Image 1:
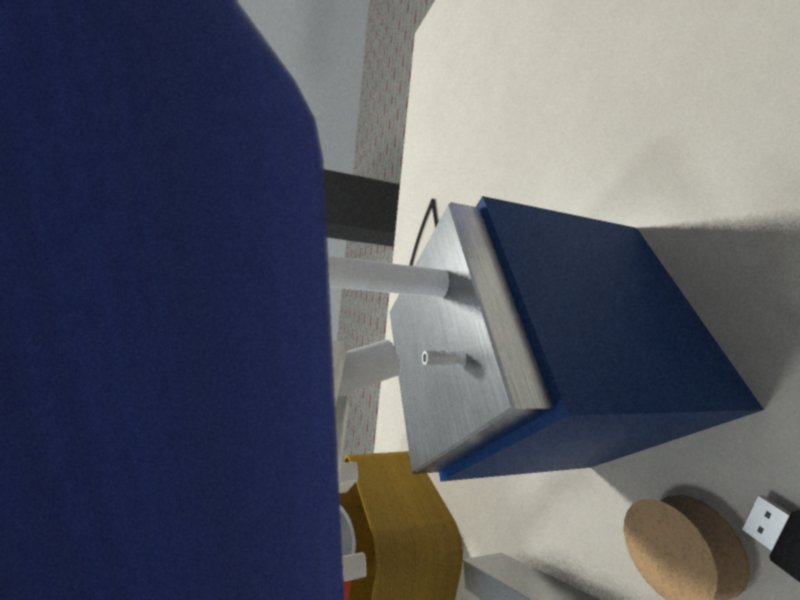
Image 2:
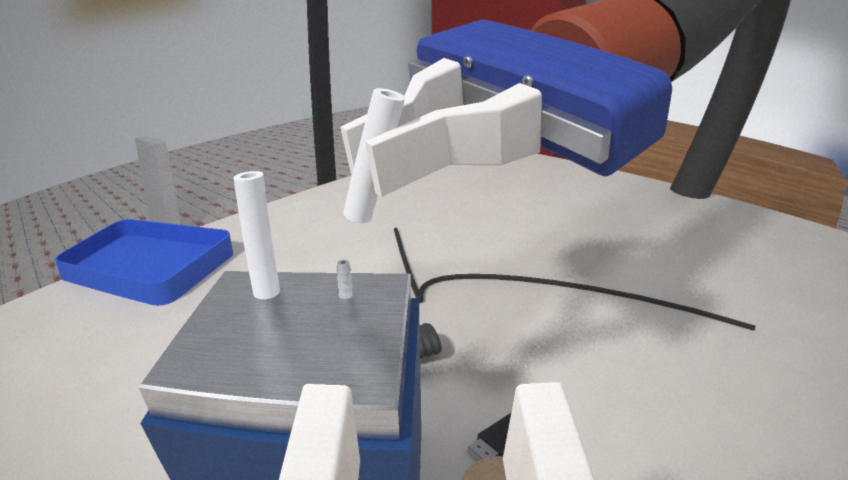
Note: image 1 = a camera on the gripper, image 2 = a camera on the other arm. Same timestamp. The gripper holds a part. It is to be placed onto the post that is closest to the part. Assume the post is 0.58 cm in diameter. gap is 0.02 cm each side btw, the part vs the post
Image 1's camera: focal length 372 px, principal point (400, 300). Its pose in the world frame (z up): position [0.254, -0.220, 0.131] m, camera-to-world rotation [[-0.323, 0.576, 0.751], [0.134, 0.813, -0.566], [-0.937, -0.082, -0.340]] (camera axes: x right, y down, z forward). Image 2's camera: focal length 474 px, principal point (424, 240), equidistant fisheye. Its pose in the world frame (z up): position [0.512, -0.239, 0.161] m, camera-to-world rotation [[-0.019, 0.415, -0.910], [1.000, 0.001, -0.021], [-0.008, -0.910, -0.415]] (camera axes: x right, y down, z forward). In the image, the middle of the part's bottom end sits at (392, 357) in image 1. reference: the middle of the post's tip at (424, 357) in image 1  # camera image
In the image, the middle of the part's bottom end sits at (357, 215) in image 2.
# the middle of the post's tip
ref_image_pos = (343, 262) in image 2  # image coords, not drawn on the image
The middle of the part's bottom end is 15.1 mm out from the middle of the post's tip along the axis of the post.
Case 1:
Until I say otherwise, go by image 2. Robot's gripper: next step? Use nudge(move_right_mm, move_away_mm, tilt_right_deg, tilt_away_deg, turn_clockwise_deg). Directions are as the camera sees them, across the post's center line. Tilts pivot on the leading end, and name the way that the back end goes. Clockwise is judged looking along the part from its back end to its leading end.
nudge(-6.9, -8.3, -15, 11, 0)
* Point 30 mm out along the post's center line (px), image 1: (334, 354)
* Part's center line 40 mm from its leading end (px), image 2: (382, 118)
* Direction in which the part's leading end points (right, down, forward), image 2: [-0.28, 0.81, 0.52]
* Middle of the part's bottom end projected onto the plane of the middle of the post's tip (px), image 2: (360, 251)
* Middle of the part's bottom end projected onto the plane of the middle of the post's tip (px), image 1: (439, 358)

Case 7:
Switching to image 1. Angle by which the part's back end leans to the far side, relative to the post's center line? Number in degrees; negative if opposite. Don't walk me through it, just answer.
-1
